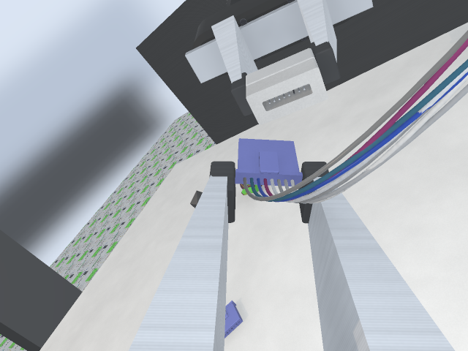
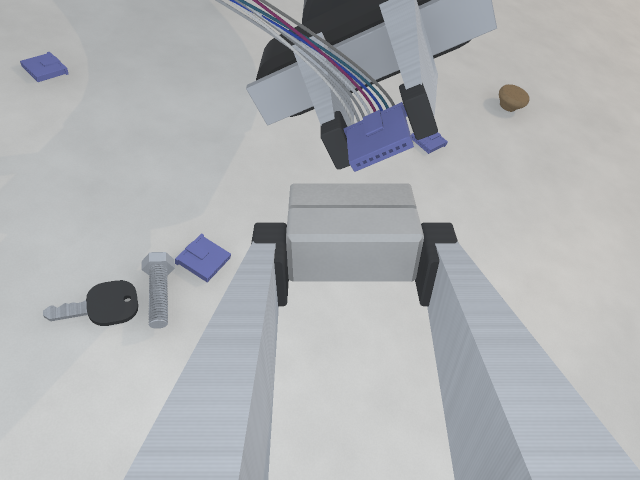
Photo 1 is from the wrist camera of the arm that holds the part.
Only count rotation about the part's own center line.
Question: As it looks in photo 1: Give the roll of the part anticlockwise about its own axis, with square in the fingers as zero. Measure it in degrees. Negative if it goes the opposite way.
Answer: -3

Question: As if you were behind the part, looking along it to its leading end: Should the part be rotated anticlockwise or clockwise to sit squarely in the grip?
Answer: Anticlockwise
